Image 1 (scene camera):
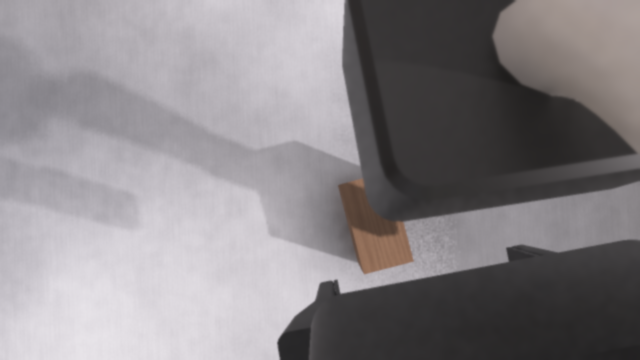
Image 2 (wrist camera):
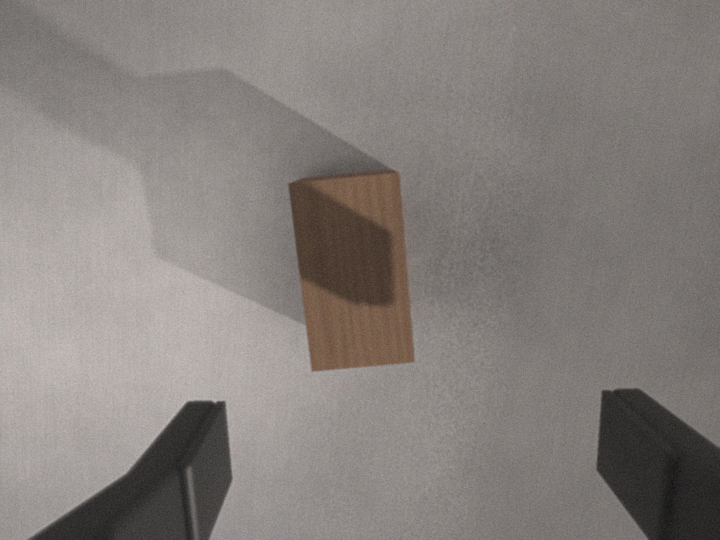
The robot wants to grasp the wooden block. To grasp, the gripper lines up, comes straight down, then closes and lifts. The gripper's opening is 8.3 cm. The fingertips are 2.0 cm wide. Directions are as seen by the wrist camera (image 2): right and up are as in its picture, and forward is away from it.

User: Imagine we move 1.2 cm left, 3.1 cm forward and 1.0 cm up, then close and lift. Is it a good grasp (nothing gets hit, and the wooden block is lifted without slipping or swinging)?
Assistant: No.

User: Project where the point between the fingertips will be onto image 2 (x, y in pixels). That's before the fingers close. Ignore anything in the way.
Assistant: [358, 364]

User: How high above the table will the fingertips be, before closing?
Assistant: 3.7 cm
